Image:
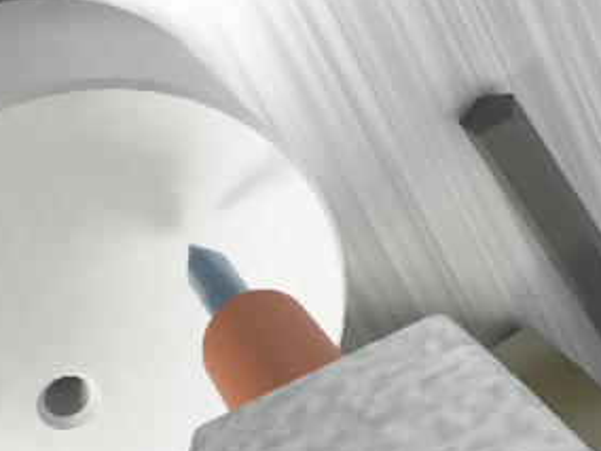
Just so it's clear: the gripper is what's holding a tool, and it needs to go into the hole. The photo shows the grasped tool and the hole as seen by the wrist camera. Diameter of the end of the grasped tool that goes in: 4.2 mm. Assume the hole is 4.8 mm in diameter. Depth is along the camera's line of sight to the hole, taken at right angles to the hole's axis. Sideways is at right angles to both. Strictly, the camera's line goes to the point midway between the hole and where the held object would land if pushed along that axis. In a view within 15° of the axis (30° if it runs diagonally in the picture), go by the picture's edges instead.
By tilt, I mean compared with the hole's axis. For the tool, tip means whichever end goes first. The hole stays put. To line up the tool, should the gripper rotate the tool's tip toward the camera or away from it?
Rotate the tip 7° toward the camera.
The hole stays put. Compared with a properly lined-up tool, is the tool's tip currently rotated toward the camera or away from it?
The tip is rotated 7° away from the camera.
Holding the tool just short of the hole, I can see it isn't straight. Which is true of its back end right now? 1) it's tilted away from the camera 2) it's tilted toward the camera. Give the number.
2
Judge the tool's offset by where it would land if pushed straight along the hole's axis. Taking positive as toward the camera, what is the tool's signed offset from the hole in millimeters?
+12 mm
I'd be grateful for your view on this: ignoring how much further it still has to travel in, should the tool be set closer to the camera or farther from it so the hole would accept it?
farther
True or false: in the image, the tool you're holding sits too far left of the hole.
False
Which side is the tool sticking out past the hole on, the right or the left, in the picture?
right
